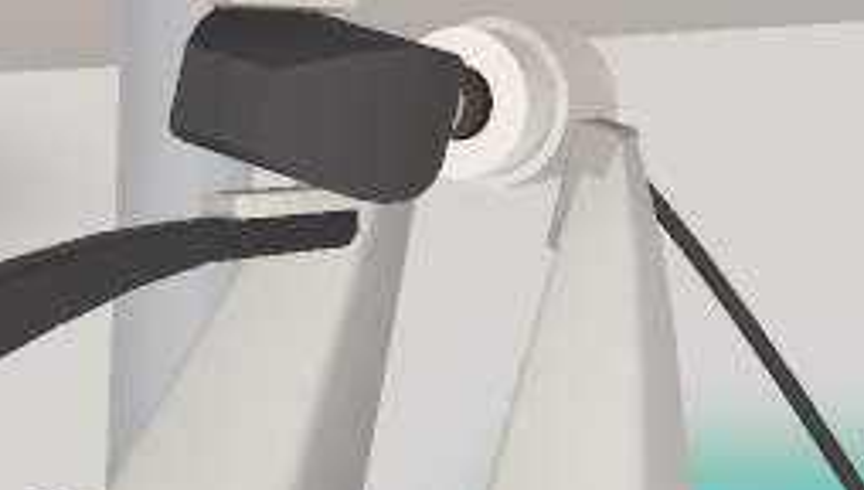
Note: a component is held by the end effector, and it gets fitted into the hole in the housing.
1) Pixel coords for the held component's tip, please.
(449, 101)
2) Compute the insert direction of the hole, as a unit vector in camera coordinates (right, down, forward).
[0.35, -0.03, 0.94]
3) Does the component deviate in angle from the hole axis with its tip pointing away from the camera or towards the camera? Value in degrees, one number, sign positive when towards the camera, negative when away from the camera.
-0.1
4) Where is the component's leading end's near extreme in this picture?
(484, 101)
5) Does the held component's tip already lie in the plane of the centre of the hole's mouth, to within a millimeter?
No
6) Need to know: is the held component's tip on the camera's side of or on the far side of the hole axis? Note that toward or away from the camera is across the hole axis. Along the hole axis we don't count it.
Camera's side
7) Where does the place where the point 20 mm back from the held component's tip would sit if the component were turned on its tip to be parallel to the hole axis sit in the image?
(350, 100)
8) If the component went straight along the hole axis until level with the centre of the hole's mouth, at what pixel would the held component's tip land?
(524, 102)
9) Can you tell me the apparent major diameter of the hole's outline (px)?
77
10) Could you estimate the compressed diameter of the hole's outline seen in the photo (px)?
68
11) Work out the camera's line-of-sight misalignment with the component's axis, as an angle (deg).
27.2
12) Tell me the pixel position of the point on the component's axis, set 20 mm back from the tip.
(350, 99)
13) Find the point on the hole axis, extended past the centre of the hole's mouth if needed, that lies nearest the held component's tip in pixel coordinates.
(378, 101)
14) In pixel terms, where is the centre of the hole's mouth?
(458, 102)
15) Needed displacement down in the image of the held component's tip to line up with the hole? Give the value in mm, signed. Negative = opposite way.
0.1
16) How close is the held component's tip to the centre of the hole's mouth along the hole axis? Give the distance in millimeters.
18.5 mm
